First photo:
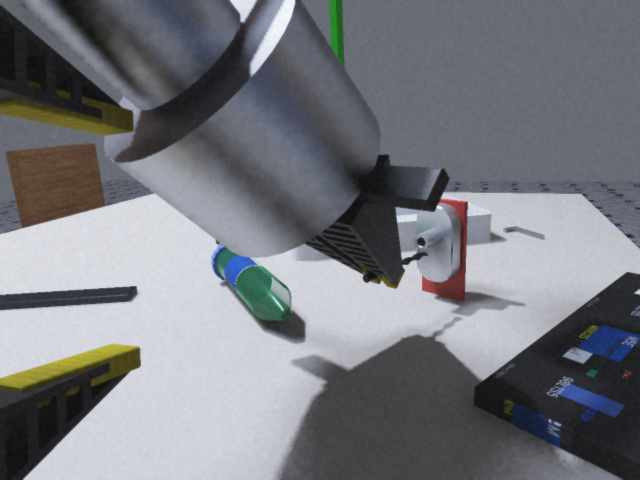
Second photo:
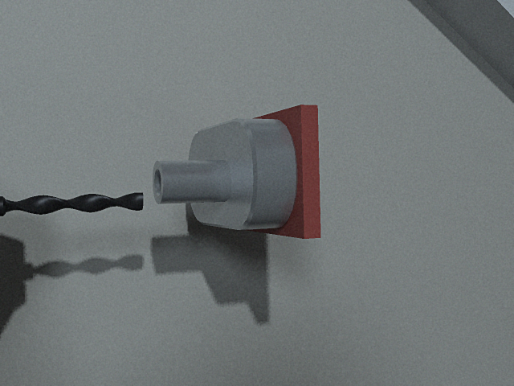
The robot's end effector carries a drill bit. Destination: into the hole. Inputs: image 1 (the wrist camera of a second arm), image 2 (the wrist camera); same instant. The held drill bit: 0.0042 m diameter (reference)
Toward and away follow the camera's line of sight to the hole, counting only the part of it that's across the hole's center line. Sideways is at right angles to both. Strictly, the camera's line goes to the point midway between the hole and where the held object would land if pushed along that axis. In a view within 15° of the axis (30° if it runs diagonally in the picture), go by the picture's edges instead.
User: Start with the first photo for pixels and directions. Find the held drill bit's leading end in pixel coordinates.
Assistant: [425, 253]
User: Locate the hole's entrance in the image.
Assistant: [420, 242]
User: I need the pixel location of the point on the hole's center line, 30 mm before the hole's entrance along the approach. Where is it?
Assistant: [389, 255]
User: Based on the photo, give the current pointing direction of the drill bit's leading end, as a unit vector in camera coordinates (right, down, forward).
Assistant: [0.68, -0.19, 0.71]
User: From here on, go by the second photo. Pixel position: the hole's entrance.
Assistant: [157, 182]
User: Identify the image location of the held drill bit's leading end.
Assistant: [142, 201]
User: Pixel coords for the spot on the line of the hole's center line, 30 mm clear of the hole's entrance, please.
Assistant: [13, 185]
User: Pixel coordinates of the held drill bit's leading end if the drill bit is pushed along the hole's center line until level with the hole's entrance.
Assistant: [152, 201]
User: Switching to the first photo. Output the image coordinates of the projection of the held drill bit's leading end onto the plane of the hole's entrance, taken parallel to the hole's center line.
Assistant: [427, 252]
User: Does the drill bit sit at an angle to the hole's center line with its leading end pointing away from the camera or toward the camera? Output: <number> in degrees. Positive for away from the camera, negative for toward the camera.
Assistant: 1
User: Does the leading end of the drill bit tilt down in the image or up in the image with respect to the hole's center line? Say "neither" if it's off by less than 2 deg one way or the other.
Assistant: neither
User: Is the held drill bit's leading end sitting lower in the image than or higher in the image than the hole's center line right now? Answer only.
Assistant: lower
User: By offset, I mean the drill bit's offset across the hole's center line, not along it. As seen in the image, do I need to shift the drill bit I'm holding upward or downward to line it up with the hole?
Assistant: upward
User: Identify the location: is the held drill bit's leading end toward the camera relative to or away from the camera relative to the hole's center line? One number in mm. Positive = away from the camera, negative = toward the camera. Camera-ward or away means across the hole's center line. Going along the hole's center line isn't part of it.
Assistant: -1
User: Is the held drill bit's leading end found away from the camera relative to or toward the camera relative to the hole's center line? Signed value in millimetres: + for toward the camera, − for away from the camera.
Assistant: 1
